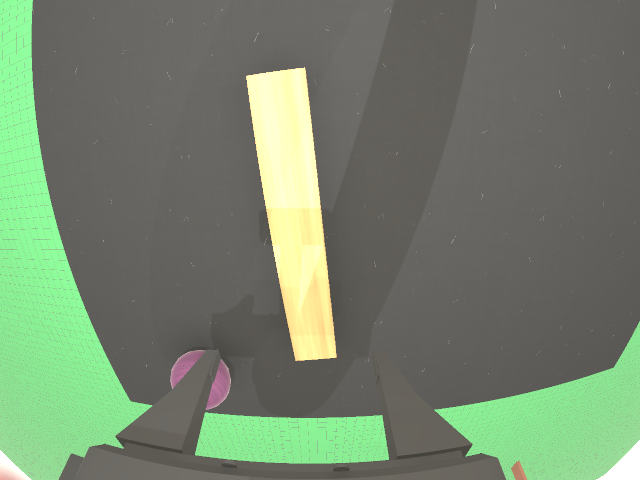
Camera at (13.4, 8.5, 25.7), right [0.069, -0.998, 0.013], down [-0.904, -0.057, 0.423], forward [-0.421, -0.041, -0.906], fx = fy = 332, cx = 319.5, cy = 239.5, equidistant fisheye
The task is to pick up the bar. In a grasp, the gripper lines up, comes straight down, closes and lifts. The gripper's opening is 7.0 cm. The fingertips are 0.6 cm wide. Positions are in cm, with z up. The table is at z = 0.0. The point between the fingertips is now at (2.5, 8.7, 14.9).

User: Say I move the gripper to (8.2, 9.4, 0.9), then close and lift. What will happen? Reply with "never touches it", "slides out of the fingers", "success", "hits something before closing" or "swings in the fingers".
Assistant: success
